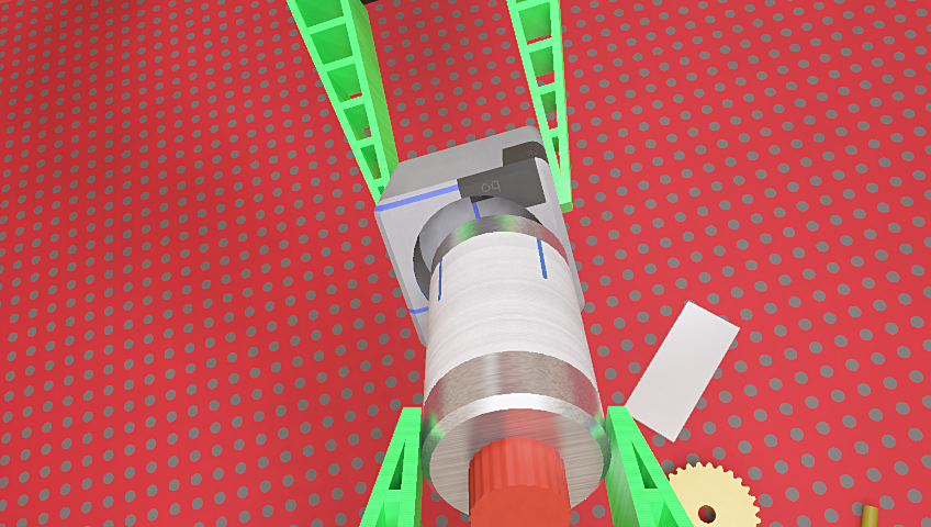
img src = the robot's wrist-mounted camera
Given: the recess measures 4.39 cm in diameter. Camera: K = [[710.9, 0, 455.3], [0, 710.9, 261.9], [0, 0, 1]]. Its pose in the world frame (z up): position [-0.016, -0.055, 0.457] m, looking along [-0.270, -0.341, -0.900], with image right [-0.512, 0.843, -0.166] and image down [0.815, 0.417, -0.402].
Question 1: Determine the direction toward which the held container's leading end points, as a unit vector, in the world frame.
[-0.68, -0.52, -0.52]
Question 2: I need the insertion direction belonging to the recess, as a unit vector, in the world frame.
[-0.59, -0.43, -0.68]
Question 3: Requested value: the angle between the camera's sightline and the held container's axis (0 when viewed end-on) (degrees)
35.2°
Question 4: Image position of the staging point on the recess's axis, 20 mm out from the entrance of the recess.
(481, 290)
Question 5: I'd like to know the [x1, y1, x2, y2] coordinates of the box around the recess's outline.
[413, 196, 554, 325]
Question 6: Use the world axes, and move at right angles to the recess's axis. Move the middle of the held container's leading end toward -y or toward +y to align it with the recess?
-y
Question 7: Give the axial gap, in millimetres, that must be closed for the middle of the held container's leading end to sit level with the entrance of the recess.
6.9 mm
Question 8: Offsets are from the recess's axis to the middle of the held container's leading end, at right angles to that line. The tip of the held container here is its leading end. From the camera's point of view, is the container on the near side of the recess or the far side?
The near side.
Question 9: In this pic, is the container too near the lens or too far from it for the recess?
Too near
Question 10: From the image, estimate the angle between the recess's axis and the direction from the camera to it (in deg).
22.8°
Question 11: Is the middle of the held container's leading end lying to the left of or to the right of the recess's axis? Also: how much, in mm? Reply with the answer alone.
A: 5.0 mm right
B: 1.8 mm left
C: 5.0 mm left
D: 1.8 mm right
A
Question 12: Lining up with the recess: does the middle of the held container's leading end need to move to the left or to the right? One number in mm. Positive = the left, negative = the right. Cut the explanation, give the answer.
+5.0
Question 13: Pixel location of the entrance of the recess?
(483, 263)
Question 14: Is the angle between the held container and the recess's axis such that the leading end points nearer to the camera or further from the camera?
Nearer
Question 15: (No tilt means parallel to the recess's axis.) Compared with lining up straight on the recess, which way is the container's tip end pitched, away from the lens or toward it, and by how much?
Toward the lens, 11.7°
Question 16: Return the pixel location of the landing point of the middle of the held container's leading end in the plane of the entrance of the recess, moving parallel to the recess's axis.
(499, 261)
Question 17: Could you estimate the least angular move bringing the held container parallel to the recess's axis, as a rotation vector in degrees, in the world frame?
[8, -9, -1]
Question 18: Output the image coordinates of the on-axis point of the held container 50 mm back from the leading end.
(509, 389)
